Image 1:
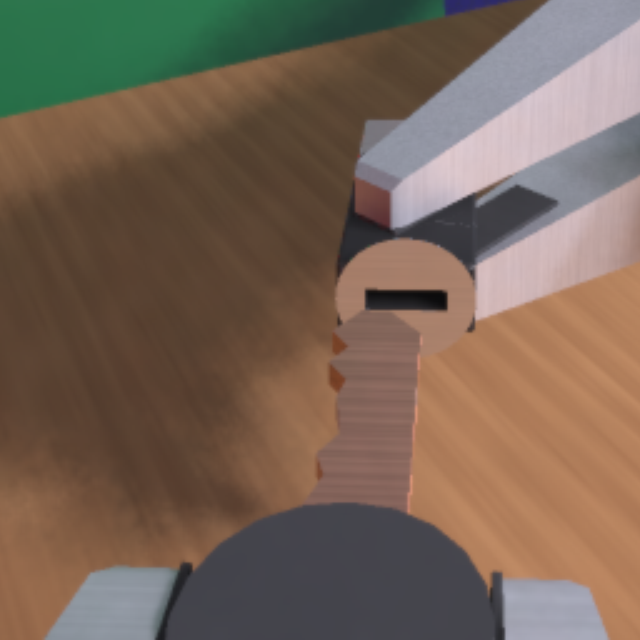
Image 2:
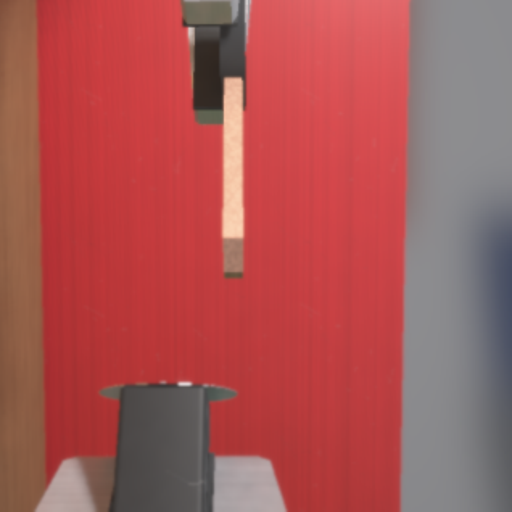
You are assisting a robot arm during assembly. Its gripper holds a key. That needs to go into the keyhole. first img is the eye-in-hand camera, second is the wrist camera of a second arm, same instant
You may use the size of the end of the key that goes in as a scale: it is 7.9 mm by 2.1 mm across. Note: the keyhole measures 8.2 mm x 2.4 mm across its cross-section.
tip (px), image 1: (376, 321)
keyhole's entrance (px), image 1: (406, 299)
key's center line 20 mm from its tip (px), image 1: (352, 492)
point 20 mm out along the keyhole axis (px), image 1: (392, 439)
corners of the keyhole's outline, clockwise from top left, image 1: (364, 288), (447, 290), (447, 310), (364, 309)
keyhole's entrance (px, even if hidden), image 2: (168, 394)
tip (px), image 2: (233, 275)
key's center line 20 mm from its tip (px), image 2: (233, 118)
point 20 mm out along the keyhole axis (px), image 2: (176, 209)
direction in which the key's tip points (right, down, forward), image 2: [0.00, 0.88, -0.47]
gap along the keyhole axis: 12.9 mm
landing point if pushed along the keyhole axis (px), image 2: (233, 396)
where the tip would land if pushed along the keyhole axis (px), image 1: (386, 242)

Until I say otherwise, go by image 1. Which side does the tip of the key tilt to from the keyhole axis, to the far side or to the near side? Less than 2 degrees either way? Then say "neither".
neither

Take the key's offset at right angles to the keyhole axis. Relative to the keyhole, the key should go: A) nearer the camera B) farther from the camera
B

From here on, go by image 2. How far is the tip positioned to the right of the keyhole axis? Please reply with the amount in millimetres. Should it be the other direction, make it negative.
+6.6

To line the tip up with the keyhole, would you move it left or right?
left

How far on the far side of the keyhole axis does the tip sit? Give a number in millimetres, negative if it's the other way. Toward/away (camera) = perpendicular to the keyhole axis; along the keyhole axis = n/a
+1.6

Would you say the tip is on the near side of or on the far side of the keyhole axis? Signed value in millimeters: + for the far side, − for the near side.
+1.6
